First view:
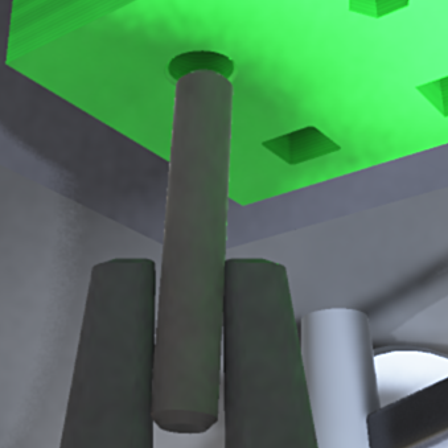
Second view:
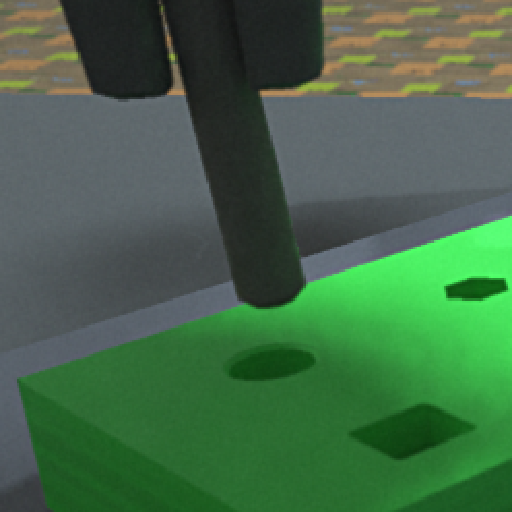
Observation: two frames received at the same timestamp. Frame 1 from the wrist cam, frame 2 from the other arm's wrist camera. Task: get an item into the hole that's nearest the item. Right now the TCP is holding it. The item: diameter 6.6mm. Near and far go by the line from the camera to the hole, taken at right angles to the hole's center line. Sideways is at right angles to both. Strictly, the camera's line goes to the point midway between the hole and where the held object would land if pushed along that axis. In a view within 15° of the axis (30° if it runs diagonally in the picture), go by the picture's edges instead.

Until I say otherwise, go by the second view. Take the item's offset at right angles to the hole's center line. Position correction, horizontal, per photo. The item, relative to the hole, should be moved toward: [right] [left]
Left
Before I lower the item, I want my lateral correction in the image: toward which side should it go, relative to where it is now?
The left.
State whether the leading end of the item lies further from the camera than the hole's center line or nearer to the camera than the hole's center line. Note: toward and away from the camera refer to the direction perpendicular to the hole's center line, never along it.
further
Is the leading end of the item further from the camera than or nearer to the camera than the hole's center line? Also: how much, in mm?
4.9 mm further
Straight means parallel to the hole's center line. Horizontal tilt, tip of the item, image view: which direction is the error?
Right
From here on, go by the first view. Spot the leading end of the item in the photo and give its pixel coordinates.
[204, 80]
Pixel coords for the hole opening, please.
[200, 71]
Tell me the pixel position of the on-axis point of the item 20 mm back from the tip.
[194, 240]
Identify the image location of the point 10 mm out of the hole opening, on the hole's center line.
[201, 143]
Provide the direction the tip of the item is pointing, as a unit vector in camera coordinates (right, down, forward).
[0.06, -0.88, 0.46]
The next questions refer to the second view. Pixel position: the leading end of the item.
[274, 299]
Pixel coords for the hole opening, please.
[271, 361]
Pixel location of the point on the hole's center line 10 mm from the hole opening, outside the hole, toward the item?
[254, 266]
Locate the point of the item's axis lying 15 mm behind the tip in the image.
[238, 157]
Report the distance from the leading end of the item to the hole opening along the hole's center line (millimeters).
4.5
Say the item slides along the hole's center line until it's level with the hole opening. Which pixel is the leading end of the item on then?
[281, 340]
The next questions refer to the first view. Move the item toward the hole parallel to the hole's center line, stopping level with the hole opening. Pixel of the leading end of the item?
[204, 48]
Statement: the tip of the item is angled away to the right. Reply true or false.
true
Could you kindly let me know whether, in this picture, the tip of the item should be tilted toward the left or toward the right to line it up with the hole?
The tip should be tilted toward the left.
